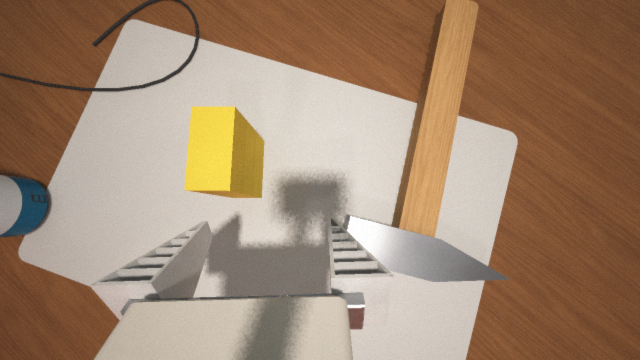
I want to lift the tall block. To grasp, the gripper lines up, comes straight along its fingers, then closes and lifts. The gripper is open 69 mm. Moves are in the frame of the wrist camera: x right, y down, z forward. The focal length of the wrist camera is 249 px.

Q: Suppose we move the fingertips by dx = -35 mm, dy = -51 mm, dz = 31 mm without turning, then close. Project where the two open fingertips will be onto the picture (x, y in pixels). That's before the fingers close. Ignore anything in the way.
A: (180, 148) and (277, 145)

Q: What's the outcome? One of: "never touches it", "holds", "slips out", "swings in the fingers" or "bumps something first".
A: holds
